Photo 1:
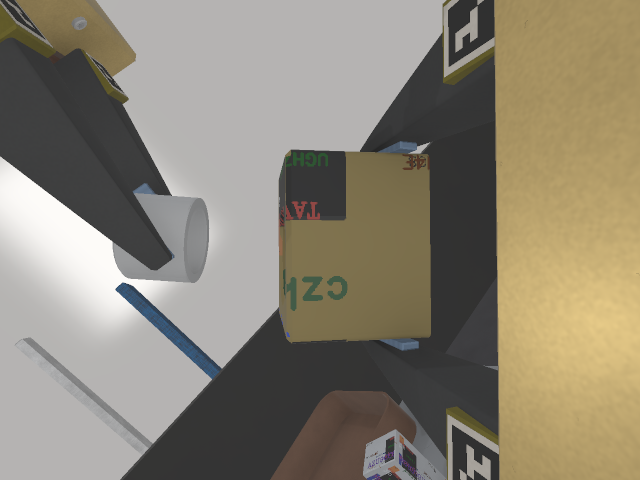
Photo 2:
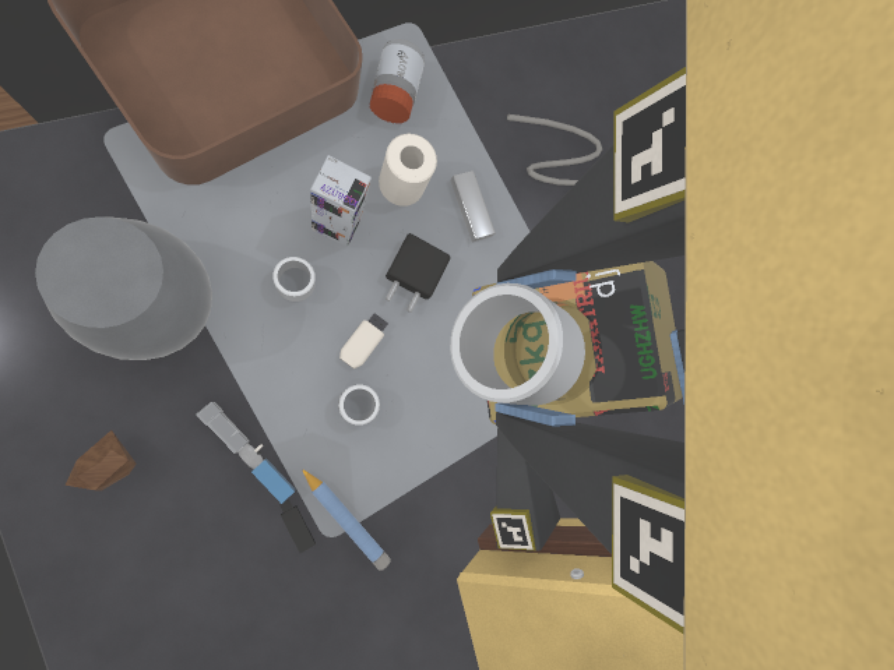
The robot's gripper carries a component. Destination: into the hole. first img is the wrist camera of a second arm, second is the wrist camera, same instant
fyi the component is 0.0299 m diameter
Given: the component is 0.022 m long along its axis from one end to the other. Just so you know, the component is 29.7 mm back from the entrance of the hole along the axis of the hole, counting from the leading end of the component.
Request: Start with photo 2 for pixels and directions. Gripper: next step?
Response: Swing the component's rear end 7.3° toward the bottom of the picture and 3.5° to the far side, pivoting on its leading end. Move the component 6 mm to the far side. Then slide it straight in.
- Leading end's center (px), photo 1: (197, 240)
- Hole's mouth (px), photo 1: (282, 257)
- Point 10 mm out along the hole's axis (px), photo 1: (254, 257)
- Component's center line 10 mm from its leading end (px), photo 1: (169, 238)
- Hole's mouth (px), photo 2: (548, 351)
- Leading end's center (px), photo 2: (531, 352)
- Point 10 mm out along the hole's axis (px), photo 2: (536, 351)
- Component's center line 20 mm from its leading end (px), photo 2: (505, 342)
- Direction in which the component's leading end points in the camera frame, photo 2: [0.47, 0.14, 0.87]
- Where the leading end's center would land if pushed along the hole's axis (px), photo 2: (566, 352)
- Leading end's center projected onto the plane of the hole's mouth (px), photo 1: (282, 240)
